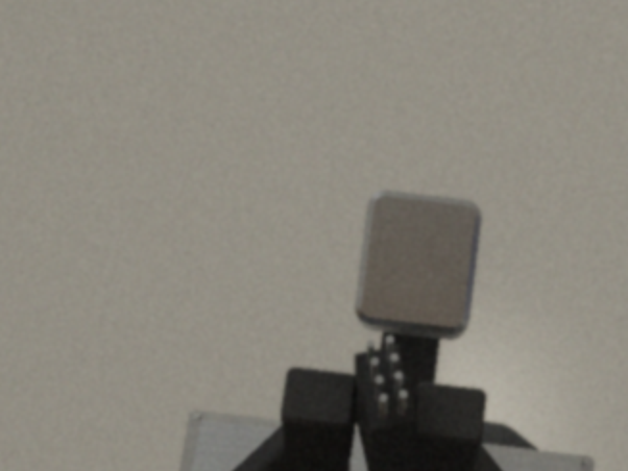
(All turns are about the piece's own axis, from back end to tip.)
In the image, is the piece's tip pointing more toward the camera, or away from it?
Toward
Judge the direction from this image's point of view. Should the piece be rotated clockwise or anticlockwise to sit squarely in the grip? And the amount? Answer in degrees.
Clockwise, 19°
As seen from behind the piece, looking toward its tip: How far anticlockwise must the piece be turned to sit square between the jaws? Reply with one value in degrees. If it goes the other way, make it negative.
19
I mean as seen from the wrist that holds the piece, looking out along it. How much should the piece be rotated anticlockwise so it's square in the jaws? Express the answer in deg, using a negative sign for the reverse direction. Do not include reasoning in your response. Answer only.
19
